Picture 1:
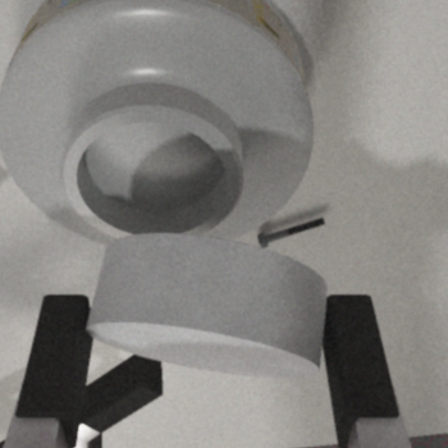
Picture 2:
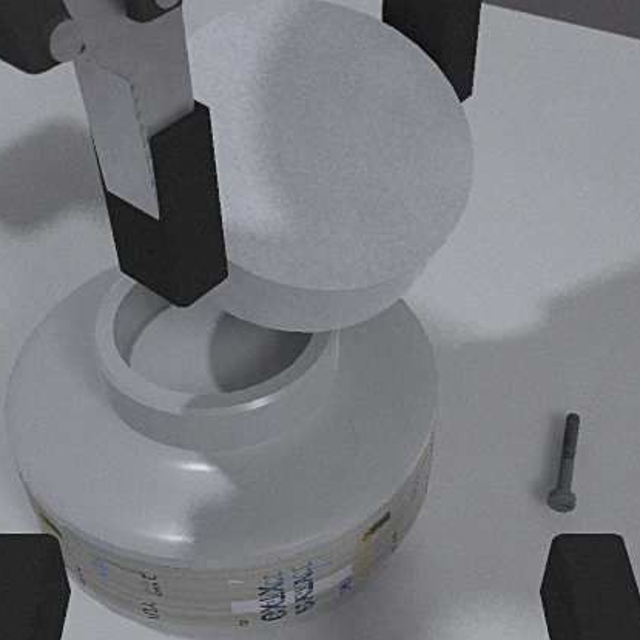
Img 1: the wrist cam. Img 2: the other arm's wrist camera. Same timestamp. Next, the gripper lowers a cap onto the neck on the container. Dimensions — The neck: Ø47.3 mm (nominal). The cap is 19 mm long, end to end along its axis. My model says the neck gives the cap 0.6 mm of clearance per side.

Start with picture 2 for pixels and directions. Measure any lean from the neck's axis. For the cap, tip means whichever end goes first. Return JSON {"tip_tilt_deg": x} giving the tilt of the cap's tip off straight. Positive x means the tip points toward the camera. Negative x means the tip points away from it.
{"tip_tilt_deg": -26}
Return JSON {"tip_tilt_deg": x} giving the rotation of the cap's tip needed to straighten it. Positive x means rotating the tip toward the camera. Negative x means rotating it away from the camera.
{"tip_tilt_deg": 26}
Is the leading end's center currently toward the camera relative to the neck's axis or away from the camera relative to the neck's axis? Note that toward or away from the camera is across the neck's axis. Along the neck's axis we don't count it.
away
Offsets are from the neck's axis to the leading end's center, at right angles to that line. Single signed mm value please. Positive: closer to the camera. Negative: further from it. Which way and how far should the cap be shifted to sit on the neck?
5.6
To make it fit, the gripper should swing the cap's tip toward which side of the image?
Right
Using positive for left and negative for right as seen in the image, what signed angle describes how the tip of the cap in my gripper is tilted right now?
10°
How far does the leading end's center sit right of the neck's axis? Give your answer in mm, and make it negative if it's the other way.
16.9
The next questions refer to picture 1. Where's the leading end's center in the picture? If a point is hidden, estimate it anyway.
[215, 273]
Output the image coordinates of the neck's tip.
[152, 183]
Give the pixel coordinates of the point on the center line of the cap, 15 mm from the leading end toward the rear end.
[204, 335]
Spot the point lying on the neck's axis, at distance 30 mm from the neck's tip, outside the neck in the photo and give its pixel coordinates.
[143, 271]
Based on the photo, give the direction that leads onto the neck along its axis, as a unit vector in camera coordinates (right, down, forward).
[0.00, -0.65, 0.76]
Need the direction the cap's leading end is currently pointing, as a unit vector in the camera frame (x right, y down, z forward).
[0.17, -0.91, 0.39]
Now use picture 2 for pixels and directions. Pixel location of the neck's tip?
[214, 318]
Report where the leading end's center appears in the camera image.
[295, 192]
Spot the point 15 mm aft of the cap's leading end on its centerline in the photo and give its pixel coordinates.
[311, 150]
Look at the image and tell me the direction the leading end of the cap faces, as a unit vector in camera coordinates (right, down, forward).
[-0.19, 0.32, 0.93]
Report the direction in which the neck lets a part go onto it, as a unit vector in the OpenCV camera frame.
[0.03, 0.69, 0.73]
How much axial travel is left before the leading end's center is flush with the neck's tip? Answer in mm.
23.9 mm
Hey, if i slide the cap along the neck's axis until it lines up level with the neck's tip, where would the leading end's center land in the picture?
[300, 291]
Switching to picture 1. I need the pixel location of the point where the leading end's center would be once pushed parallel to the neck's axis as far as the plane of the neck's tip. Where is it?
[214, 205]
